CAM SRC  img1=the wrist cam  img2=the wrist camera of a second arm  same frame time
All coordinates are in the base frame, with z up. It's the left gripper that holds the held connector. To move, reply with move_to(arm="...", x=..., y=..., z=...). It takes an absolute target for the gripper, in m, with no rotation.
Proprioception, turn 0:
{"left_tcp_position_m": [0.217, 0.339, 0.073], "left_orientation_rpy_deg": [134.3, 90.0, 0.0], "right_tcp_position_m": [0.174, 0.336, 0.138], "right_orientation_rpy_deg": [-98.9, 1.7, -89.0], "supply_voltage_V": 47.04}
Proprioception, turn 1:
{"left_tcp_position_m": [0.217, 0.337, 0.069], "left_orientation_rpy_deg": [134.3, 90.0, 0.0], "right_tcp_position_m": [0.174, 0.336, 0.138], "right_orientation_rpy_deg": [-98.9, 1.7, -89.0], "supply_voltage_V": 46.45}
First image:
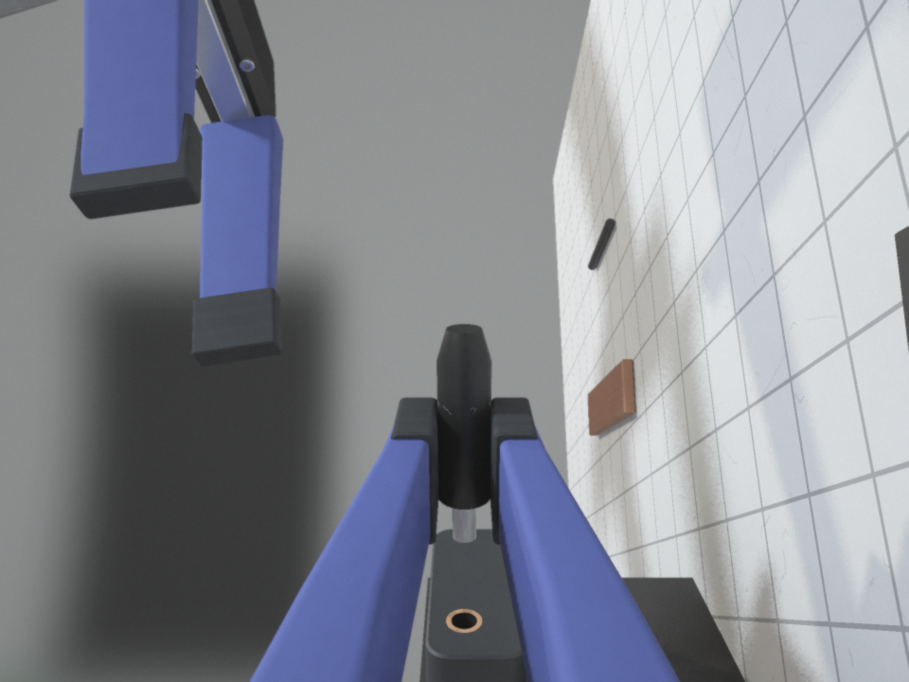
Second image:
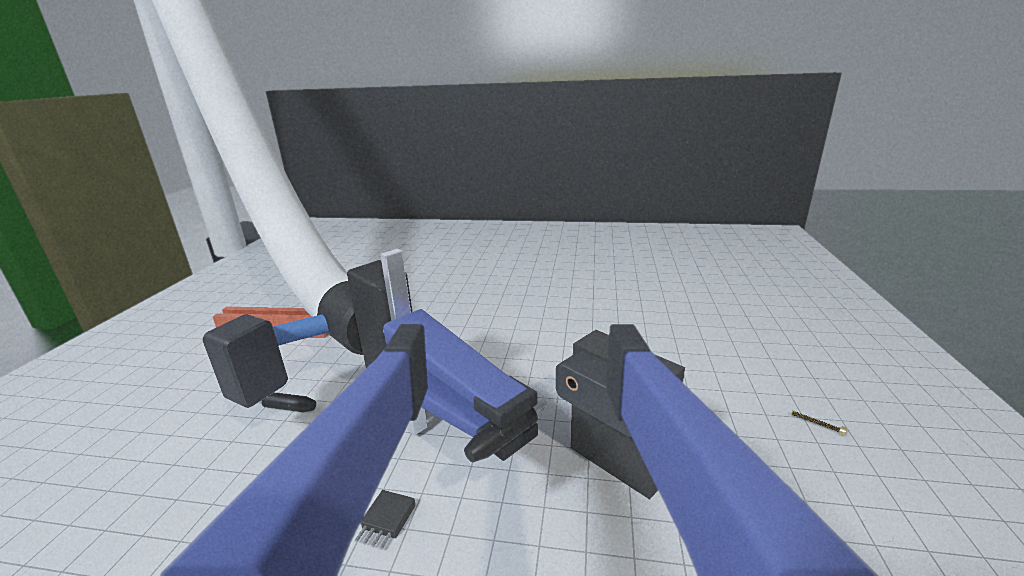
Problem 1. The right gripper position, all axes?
[0.174, 0.336, 0.138]
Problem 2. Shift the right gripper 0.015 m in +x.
move_to(arm="right", x=0.189, y=0.336, z=0.138)
